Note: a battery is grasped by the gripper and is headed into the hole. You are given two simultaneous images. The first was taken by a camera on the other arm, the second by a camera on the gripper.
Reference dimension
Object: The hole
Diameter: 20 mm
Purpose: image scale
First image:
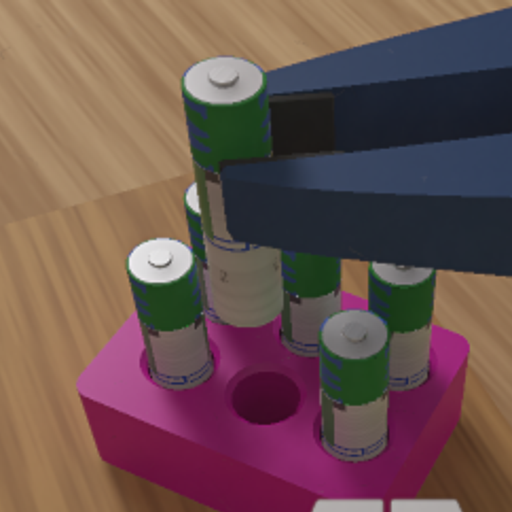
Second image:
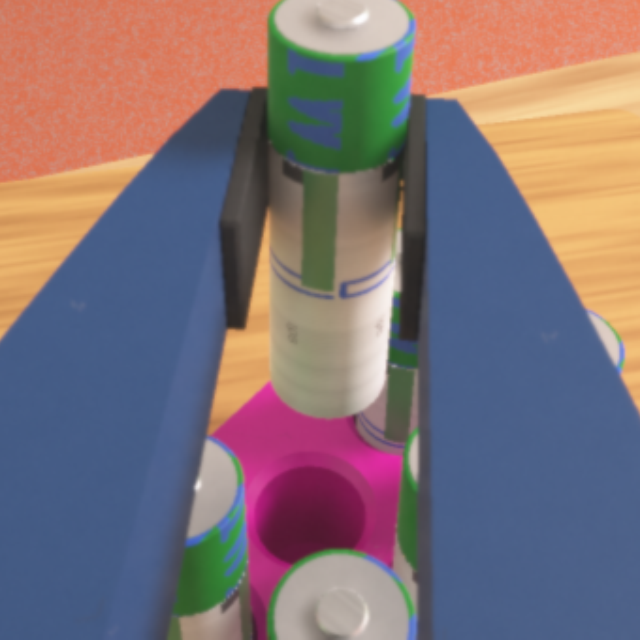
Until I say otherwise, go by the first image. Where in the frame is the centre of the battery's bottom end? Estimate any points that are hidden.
(249, 303)
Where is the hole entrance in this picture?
(265, 393)
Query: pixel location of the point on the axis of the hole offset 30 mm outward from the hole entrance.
(257, 320)
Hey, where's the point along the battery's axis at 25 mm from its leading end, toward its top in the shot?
(240, 228)
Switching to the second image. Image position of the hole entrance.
(309, 508)
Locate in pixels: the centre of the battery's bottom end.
(327, 372)
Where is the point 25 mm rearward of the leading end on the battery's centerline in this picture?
(331, 257)
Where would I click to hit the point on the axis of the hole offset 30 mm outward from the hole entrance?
(310, 396)
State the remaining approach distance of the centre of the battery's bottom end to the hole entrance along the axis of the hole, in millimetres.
33.9 mm
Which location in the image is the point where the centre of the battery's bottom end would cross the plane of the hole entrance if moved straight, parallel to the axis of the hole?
(324, 500)
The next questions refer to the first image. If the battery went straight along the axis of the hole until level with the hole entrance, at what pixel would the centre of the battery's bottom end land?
(258, 387)
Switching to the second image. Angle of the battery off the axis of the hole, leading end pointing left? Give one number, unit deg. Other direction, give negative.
1
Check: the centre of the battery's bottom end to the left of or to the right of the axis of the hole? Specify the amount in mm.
right, 2.6 mm
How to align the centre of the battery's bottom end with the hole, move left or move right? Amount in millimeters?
left, 2.6 mm
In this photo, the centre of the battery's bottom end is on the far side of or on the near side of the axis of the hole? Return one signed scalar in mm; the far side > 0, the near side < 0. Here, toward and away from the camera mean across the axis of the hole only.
1.6
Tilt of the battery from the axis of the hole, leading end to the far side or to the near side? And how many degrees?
0°
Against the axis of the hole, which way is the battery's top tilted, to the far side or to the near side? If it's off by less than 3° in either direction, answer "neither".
neither
